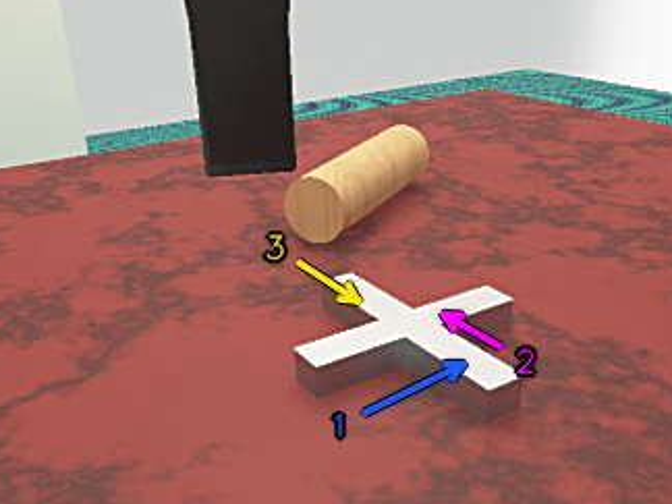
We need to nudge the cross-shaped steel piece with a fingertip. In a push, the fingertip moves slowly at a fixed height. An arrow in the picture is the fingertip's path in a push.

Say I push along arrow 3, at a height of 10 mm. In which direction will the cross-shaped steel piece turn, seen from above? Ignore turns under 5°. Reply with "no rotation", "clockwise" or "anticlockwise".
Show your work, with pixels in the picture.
The push goes from (299, 262) to (357, 300).
In the picture, it goes mostly right.
The center of mass is at (408, 337). Projected to the push's height, it's at (409, 333).
The push's line passes through the center of mass.
Pushing right, through the center of mass, slides it with almost no turn.
Answer: no rotation
